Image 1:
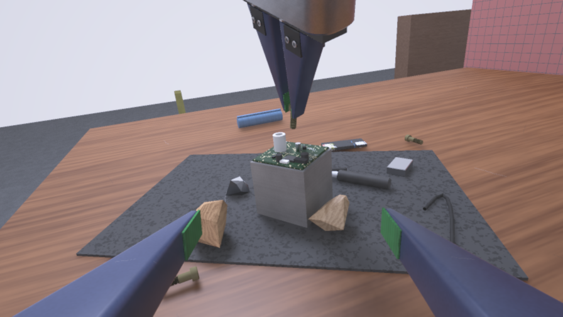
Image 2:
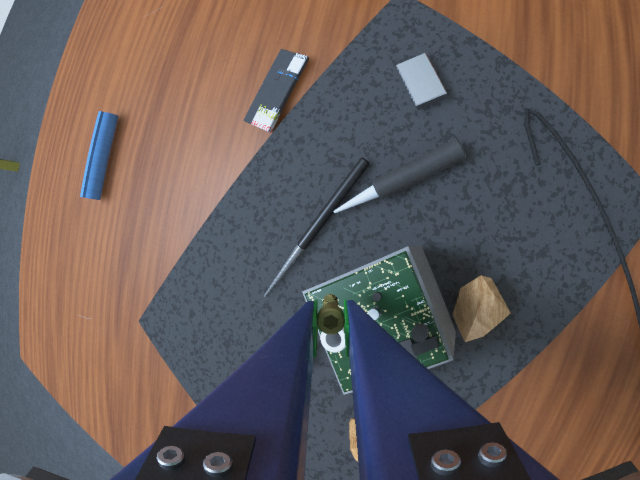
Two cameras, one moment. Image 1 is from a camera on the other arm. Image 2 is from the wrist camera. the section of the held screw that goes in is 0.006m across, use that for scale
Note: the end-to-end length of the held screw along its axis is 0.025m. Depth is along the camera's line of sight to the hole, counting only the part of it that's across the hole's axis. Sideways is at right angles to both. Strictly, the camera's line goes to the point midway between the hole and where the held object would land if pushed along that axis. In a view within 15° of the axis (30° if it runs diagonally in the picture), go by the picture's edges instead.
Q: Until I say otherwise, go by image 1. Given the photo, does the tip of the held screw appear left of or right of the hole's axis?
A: Right
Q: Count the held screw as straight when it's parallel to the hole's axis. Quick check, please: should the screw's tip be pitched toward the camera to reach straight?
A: Yes
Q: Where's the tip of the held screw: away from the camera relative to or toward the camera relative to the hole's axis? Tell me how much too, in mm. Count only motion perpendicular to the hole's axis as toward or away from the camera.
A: Away, 9 mm
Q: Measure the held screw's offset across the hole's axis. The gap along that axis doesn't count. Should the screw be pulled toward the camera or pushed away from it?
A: pulled
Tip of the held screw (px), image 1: (293, 127)
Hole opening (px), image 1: (279, 134)
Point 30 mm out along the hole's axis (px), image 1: (275, 101)
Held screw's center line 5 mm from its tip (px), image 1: (293, 123)
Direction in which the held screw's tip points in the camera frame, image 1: [0.00, 0.72, 0.70]
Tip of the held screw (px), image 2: (330, 300)
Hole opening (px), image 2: (333, 339)
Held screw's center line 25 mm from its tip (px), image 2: (330, 322)
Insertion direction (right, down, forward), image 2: [0.38, 0.01, 0.93]
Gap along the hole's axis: 2 mm
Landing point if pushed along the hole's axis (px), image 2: (332, 300)
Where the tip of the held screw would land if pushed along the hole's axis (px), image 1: (293, 129)
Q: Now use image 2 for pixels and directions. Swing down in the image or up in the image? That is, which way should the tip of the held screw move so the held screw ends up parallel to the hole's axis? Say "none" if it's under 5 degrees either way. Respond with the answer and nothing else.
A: Down
